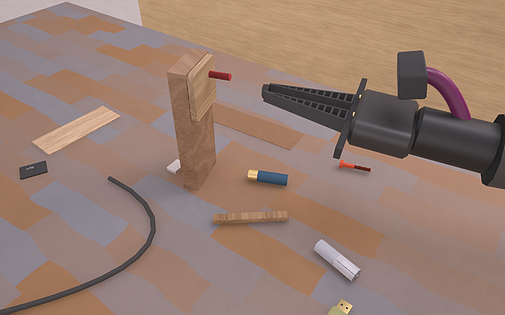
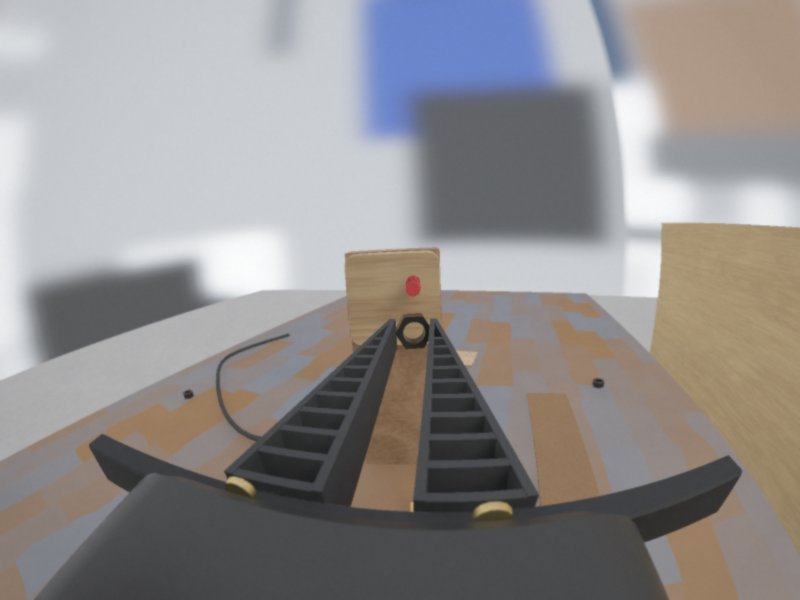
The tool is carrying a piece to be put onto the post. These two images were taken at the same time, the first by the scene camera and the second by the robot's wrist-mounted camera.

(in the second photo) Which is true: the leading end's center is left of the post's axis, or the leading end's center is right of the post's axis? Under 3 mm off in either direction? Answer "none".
none

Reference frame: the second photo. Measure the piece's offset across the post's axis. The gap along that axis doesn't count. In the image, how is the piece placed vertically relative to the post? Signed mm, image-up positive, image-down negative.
-9.7 mm

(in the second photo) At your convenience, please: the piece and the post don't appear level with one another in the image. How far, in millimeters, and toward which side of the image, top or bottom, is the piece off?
Toward the bottom, 9.7 mm
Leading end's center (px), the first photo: (262, 91)
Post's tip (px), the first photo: (230, 77)
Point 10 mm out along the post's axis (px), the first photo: (239, 78)
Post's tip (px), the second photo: (412, 289)
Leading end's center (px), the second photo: (412, 328)
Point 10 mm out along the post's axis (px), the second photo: (412, 292)
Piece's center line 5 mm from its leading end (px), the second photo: (413, 331)
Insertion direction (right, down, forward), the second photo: [0.04, -0.21, 0.98]
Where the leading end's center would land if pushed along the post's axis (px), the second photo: (413, 307)
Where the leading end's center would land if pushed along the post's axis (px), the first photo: (230, 85)

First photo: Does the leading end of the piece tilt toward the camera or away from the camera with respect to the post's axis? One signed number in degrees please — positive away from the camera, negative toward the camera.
-3

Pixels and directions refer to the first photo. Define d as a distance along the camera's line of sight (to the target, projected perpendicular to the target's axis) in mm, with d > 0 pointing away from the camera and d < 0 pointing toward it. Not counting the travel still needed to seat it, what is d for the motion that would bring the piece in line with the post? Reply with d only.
-4.8

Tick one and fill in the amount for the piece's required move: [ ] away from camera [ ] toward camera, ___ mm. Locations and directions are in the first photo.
Toward camera, 4.8 mm
